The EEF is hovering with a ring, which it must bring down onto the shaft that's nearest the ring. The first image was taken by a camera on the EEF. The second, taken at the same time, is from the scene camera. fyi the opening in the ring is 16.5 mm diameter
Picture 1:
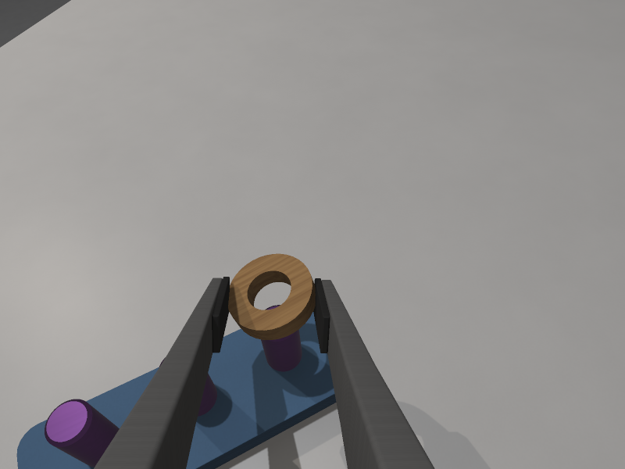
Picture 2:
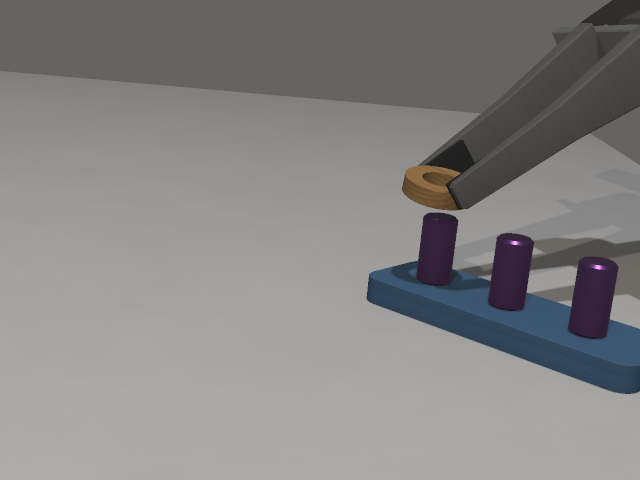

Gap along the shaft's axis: 9.5 mm
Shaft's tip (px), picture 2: (441, 216)
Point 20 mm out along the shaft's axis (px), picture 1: (271, 293)
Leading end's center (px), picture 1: (275, 300)
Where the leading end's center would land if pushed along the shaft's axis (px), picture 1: (277, 313)
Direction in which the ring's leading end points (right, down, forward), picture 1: [0.22, 0.61, 0.76]

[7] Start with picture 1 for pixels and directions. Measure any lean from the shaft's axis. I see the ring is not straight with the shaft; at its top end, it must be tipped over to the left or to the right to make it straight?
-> It must be tipped to the right.

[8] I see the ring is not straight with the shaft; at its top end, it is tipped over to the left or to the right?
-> It is tipped to the left.
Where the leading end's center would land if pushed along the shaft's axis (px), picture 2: (434, 216)
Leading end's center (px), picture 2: (437, 195)
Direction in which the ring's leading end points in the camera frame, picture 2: [-0.16, 0.89, 0.42]

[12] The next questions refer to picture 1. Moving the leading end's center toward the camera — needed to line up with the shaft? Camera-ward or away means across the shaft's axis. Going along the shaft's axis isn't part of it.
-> Yes

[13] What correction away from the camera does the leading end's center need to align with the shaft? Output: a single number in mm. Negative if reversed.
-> -3.3
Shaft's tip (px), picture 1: (277, 321)
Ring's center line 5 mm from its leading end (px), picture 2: (439, 185)
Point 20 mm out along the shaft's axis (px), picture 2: (446, 172)
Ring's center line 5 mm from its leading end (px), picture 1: (271, 293)

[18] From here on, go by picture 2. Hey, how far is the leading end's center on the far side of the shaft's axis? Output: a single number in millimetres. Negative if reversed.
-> -1.6
